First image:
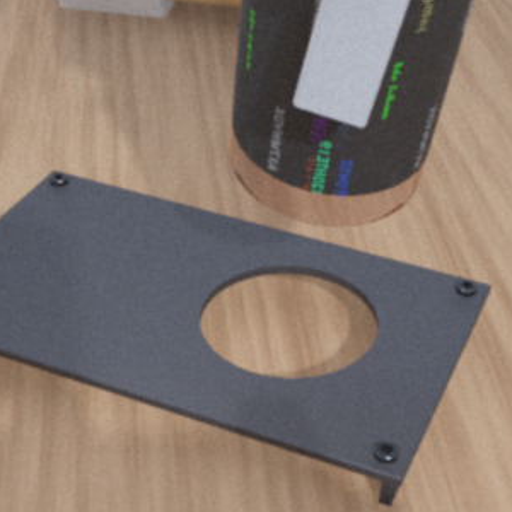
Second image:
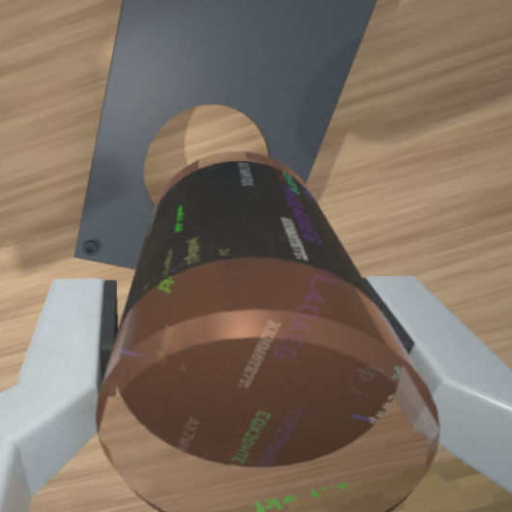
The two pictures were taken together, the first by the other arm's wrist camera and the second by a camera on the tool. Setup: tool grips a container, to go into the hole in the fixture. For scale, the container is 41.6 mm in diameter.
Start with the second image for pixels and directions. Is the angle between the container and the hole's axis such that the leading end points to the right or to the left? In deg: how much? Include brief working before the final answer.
Leading end at (230, 228)
50 mm back along its center line: (245, 359)
If it were straight, that would be at (304, 334)
The difference has a component of 53.2 px to the left
At about 6.39 px/mm, that's 53.2 / 6.39 = 8.3 mm
Its tail end leans asin(8.3 / 50) = 10° that way, so its leading end points to the right
Answer: Right, 10°

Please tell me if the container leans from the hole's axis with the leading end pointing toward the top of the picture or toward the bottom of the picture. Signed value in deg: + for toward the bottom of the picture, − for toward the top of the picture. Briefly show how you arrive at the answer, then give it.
Leading end at (230, 228)
50 mm back along its center line: (245, 359)
If it were straight, that would be at (304, 334)
The difference has a component of 29.0 px toward the bottom of the picture
At about 5.45 px/mm, that's 29.0 / 5.45 = 5.3 mm
Its tail end leans asin(5.3 / 50) = 6° that way, so its leading end points toward the top of the picture
Answer: -6

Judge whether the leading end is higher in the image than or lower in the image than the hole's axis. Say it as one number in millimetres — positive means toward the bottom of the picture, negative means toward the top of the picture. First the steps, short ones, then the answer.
Leading end at (230, 228), hole at (207, 171)
Gap along the axis ≈ 43.6 mm
Pushed straight in, it lands at (203, 188)
Its miss has a component of 16.8 px toward the bottom of the picture
Scale that way ≈ 2.8 px/mm
Offset = 16.8 / 2.8 = 6.0 mm
Answer: 6.0

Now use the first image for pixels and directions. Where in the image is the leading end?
(324, 165)

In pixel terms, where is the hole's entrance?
(289, 318)

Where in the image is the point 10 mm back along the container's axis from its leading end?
(331, 126)

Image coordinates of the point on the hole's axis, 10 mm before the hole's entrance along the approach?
(290, 285)

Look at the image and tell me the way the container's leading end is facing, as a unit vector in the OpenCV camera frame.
[-0.09, 0.54, 0.84]

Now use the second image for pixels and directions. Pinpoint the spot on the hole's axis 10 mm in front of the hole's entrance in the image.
(212, 177)

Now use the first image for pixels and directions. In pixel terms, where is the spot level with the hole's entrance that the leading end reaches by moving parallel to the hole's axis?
(312, 324)
